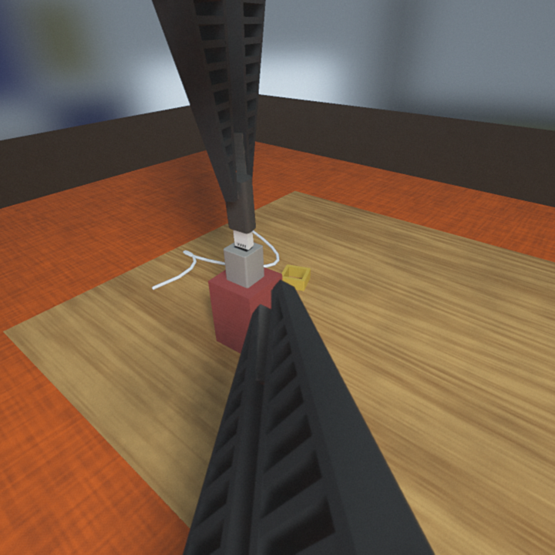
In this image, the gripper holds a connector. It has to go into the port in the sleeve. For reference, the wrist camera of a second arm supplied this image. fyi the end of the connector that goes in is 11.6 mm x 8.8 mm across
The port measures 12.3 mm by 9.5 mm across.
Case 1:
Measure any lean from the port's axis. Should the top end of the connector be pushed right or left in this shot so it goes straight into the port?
Right.
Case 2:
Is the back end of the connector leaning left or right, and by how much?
Left, 2°
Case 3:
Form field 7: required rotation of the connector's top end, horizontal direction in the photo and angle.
Right, 2°
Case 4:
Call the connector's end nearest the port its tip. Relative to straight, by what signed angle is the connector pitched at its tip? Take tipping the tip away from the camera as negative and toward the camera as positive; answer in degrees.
-7°
